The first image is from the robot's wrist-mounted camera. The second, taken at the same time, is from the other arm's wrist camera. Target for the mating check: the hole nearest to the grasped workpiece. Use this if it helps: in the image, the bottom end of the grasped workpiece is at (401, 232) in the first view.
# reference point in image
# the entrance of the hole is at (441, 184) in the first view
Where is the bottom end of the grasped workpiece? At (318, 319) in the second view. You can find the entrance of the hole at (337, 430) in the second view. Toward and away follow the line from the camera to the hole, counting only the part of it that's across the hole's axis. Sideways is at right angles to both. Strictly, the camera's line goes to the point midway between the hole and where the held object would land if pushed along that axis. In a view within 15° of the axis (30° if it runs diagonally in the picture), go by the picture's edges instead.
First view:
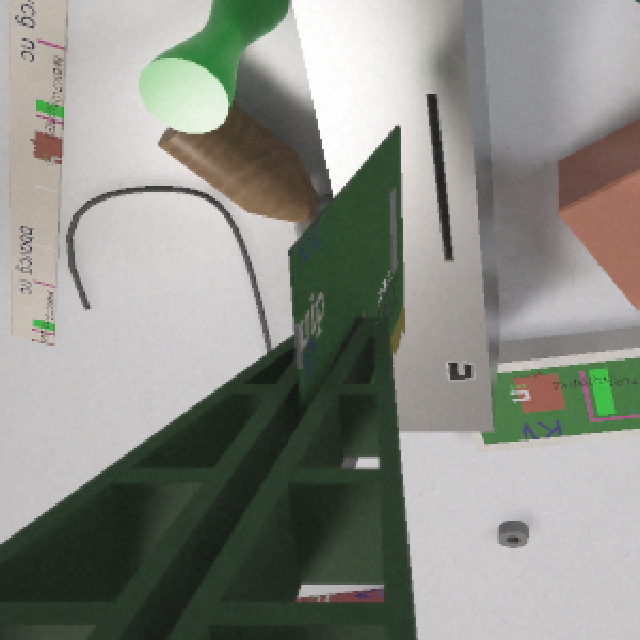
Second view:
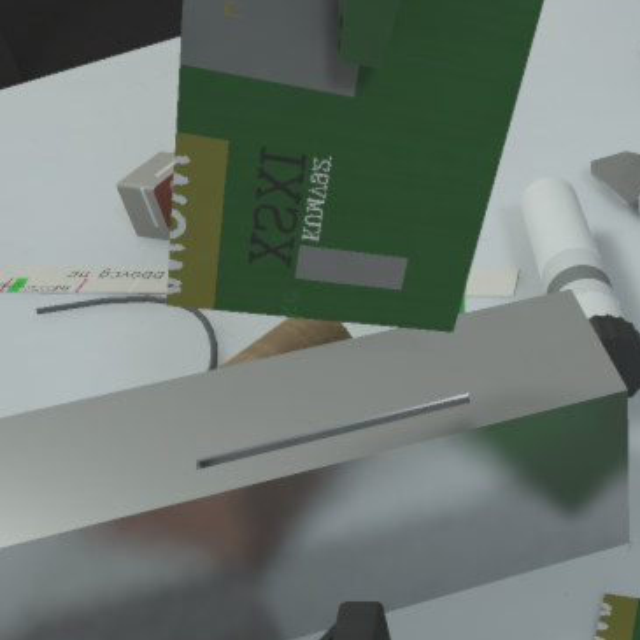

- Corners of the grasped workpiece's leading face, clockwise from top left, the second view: (174, 304), (445, 329), (446, 332), (174, 307)
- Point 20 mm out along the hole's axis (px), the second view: (314, 354)
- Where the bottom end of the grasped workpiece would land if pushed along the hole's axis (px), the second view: (343, 405)
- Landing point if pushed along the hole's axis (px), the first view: (413, 177)
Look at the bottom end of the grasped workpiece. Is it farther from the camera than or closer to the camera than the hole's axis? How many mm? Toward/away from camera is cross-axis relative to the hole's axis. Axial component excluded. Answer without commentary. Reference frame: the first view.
Closer, 0.2 mm
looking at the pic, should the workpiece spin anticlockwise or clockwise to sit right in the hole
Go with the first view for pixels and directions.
anticlockwise
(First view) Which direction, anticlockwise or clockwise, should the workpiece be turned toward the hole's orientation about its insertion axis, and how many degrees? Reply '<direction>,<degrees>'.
anticlockwise,2
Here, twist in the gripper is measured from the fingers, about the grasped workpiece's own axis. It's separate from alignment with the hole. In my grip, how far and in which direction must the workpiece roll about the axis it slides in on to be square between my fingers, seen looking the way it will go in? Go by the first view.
2° counterclockwise
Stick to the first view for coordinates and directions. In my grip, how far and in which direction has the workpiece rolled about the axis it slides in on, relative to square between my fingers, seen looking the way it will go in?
2° clockwise
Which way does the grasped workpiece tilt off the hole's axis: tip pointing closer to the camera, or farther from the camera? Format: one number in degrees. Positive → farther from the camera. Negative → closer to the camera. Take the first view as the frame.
20
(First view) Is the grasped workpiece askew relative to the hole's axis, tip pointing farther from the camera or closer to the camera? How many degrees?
Farther, 20 degrees
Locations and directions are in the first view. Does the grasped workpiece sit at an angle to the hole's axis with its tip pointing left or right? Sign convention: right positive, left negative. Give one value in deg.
5
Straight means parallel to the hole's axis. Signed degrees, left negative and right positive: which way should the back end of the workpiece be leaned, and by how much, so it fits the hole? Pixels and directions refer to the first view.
+5°
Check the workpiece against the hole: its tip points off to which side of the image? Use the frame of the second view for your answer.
Left
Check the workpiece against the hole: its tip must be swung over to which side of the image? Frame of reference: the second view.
Right
